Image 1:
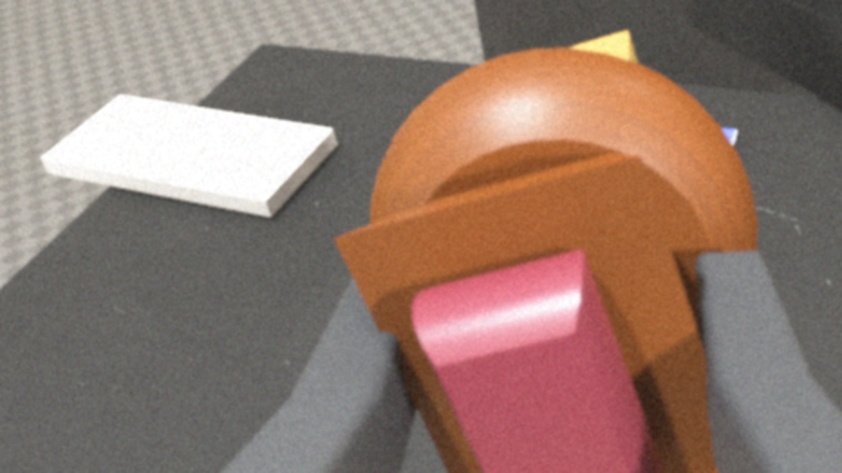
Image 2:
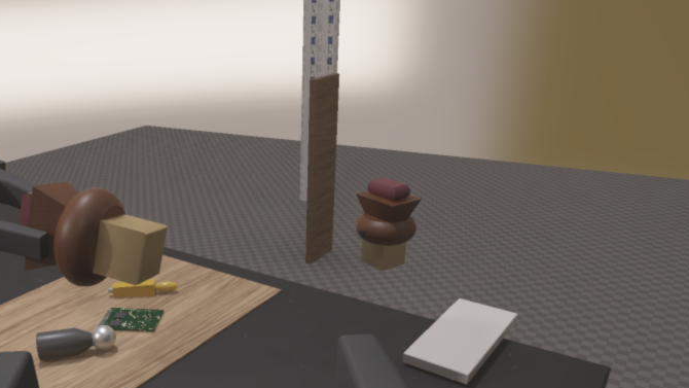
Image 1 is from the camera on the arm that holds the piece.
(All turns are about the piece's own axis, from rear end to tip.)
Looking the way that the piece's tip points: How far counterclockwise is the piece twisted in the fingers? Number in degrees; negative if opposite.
14
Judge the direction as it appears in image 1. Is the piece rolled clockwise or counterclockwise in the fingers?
counterclockwise
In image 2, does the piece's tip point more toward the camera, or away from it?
toward
